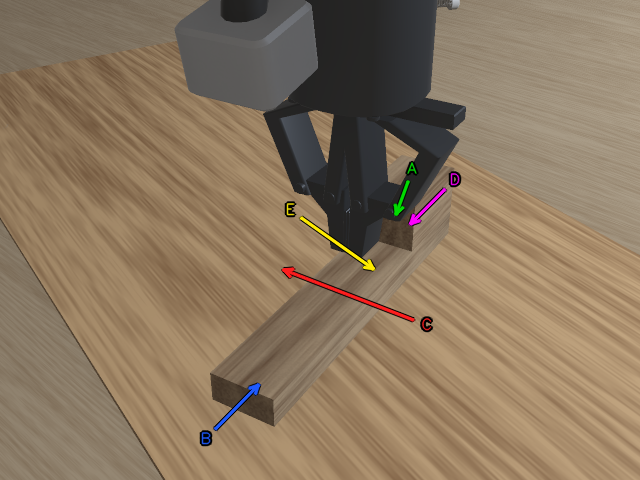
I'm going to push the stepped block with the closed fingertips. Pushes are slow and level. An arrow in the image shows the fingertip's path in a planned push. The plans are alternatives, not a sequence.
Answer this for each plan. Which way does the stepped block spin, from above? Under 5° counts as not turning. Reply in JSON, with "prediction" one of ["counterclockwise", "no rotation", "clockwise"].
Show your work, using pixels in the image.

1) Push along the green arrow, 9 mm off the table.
Center of mass: [368, 260]
Path: [407, 181] to [396, 213]
Looking along the push, its line passes 4 mm left of the center of mass.
That leaves almost no lever to turn it.
Answer: {"prediction": "no rotation"}

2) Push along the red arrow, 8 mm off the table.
Center of mass: [368, 260]
Path: [413, 319] to [284, 269]
Looking along the push, its line passes 22 mm left of the center of mass.
Pushing on the left turns it clockwise.
Answer: {"prediction": "clockwise"}
